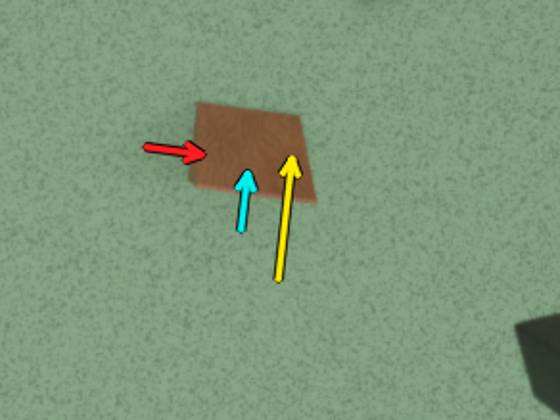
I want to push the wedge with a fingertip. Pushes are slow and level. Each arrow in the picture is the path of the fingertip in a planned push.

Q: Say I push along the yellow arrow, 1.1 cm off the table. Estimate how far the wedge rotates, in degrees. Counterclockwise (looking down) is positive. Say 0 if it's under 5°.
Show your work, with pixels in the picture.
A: The push goes from (278, 279) to (292, 159).
In the picture, it goes mostly up.
The center of mass is at (247, 160).
The push's line passes right of the center of mass.
Pushing up, right of the center of mass, turns it counterclockwise.
Answer: 24
